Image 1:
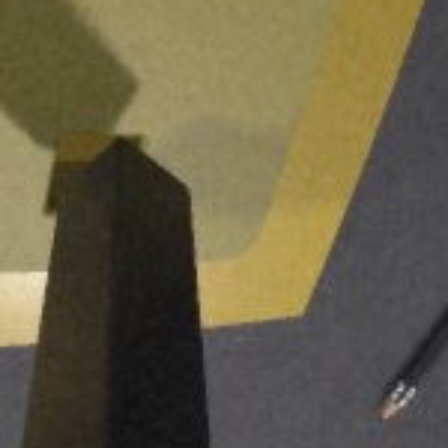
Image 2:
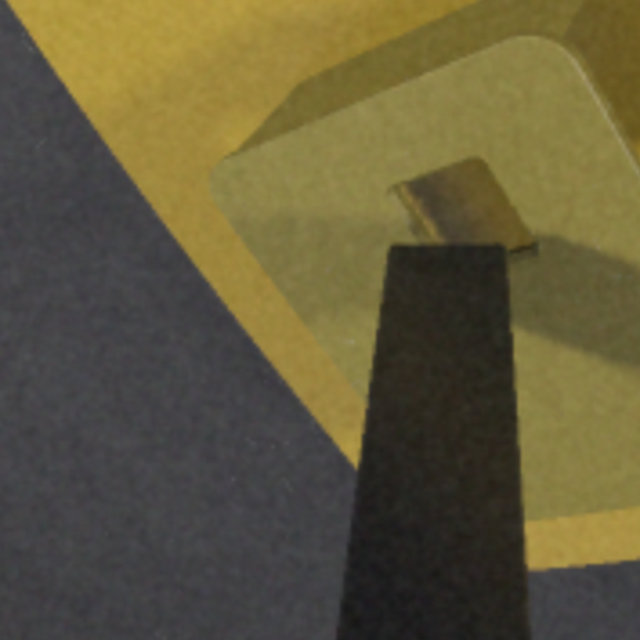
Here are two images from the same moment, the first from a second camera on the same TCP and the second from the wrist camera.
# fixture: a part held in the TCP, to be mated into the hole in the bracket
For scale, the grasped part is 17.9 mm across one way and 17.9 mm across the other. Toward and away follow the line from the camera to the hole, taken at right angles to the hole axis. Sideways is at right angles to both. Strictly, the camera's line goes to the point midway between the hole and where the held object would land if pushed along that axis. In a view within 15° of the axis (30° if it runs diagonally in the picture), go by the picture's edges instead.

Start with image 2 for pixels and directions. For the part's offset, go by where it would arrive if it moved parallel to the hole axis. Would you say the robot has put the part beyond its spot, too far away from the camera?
Yes
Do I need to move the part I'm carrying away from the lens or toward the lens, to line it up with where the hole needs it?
I need to move it toward the lens.
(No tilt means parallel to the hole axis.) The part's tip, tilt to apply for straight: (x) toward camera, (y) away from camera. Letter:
x
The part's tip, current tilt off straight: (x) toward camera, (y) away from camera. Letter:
y
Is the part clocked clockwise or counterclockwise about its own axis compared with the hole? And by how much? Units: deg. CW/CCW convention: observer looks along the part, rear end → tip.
Clockwise, 30°
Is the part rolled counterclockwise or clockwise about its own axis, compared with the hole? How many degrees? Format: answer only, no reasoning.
Clockwise, 30°
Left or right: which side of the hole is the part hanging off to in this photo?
right
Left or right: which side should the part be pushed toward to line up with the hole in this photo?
left
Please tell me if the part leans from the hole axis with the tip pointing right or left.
Left
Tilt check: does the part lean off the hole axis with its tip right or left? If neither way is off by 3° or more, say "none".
Left
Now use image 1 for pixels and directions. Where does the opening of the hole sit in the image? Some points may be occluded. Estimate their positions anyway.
(96, 176)
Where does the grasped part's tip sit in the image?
(124, 193)
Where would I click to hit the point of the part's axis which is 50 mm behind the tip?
(117, 379)
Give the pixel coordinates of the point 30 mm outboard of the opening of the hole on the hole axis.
(150, 270)
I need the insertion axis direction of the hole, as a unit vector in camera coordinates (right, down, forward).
[-0.35, -0.45, 0.82]
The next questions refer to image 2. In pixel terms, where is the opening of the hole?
(462, 221)
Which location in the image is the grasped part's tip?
(448, 295)
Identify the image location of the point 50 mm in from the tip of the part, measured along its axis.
(441, 519)
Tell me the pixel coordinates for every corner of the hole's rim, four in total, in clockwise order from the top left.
(389, 191), (479, 160), (536, 250), (446, 276)
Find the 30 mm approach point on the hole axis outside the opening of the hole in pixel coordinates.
(390, 344)
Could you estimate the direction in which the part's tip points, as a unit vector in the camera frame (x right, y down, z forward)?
[0.01, -0.39, 0.92]
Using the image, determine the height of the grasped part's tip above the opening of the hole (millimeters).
13 mm
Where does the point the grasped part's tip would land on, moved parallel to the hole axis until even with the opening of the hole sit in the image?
(476, 244)
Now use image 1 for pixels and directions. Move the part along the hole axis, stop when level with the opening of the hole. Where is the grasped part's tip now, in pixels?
(102, 155)
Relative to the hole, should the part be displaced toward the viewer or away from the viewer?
Away from the viewer
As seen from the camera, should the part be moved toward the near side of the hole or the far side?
far
